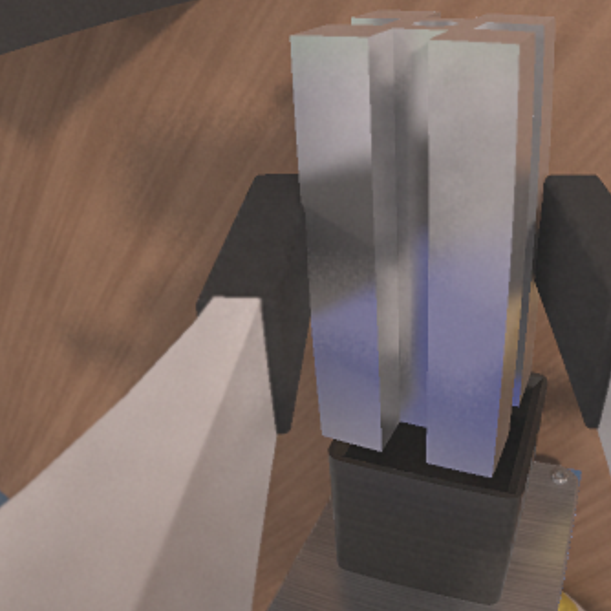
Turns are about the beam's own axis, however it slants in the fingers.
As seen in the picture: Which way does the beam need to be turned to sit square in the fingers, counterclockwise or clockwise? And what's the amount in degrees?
22° counterclockwise
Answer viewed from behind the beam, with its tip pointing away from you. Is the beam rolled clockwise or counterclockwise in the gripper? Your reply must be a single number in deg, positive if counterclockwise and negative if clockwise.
-22
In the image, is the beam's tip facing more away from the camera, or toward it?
Away
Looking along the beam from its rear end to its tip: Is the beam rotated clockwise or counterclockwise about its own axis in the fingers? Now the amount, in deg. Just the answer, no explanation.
22° clockwise
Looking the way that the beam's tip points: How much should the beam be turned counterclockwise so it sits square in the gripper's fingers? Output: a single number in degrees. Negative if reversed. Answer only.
22
